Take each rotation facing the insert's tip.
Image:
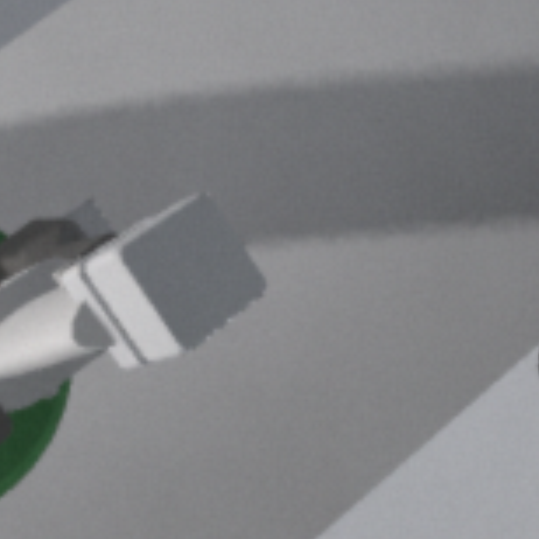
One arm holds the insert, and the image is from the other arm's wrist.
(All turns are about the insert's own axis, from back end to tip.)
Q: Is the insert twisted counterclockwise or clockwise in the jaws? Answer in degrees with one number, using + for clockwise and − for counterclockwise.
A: +5
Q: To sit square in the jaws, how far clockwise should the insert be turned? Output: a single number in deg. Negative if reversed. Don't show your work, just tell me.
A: -5
